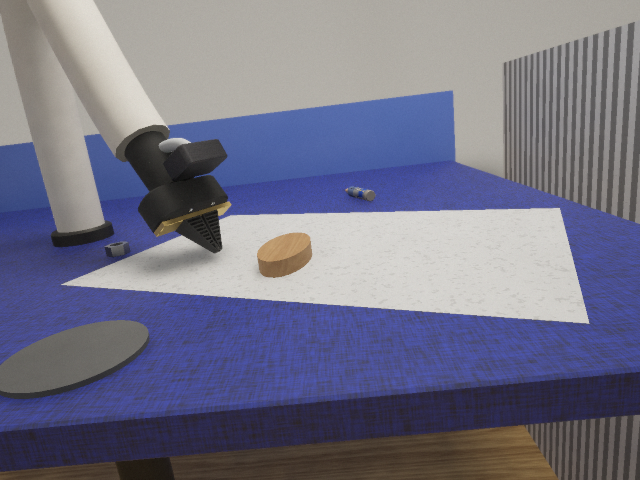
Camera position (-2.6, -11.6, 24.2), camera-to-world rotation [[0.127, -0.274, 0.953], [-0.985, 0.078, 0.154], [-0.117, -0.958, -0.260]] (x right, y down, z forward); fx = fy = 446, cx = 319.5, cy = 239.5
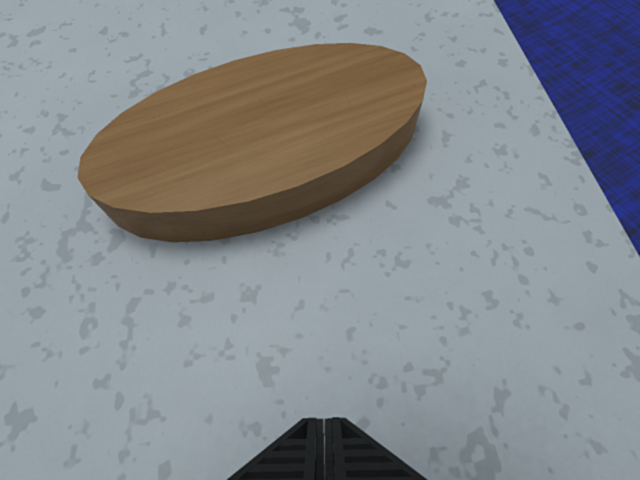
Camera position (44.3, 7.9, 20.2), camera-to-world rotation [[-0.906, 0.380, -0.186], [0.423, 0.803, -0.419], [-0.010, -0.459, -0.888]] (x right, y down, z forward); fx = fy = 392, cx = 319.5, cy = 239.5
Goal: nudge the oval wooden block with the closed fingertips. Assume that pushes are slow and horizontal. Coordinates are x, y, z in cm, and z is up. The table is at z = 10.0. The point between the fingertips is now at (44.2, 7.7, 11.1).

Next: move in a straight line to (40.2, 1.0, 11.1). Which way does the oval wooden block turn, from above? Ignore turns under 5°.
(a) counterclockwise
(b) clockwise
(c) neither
a
